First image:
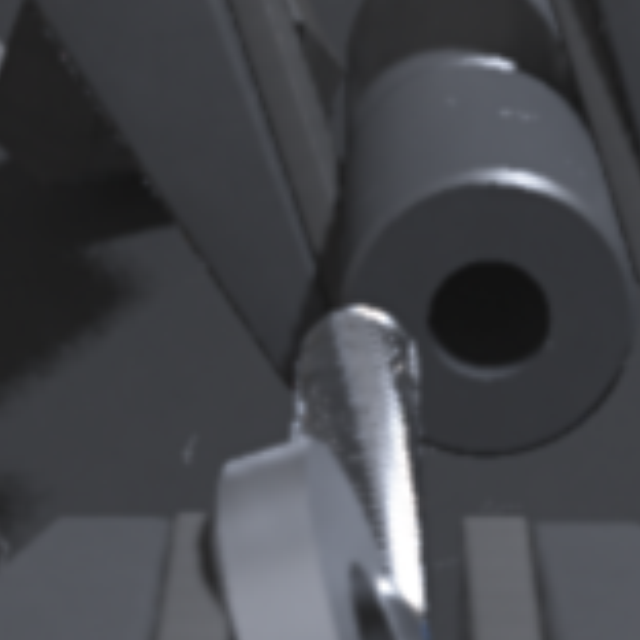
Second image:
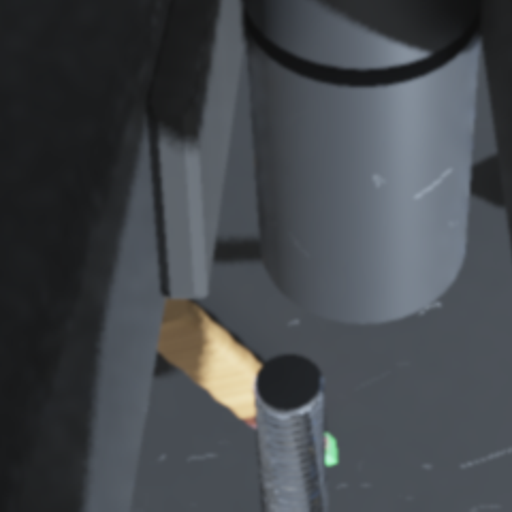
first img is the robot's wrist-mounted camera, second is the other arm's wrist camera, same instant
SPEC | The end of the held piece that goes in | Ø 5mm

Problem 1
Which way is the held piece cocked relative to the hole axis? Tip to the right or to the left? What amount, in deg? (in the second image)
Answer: 0 degrees

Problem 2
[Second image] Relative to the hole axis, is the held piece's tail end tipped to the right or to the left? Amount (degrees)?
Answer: 0 degrees

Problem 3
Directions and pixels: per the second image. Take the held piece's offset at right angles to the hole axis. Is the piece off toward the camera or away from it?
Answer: toward

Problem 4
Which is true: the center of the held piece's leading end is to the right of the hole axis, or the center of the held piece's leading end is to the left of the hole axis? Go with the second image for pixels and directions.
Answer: Left

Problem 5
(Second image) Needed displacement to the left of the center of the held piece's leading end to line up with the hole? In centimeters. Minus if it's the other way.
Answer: -0.52

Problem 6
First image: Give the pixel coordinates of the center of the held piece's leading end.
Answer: (356, 363)

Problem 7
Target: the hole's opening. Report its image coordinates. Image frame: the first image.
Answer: (489, 319)

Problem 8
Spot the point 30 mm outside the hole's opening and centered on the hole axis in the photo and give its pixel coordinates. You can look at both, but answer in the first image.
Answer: (523, 583)

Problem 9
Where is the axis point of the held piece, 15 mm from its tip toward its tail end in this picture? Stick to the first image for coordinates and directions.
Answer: (356, 496)

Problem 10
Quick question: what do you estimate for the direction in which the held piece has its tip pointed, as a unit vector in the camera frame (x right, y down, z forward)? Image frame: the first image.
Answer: [-0.01, -0.45, 0.89]

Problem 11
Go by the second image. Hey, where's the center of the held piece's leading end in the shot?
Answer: (288, 382)

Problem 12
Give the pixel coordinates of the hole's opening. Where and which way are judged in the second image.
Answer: (362, 242)

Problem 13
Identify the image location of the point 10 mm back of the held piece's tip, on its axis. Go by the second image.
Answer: (292, 463)

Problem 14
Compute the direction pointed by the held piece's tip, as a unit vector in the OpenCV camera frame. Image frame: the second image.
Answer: [0.00, -0.78, -0.62]

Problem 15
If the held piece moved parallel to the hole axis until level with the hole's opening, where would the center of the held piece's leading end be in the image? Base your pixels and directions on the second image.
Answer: (282, 284)

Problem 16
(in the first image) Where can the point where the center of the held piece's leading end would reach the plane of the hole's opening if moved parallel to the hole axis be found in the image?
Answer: (357, 286)
